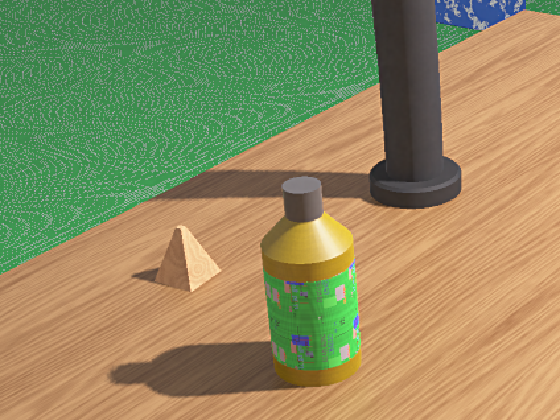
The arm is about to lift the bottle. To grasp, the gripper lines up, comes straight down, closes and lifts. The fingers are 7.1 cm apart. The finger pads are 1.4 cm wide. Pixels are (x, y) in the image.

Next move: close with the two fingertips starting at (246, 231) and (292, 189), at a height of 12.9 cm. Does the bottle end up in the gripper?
No.
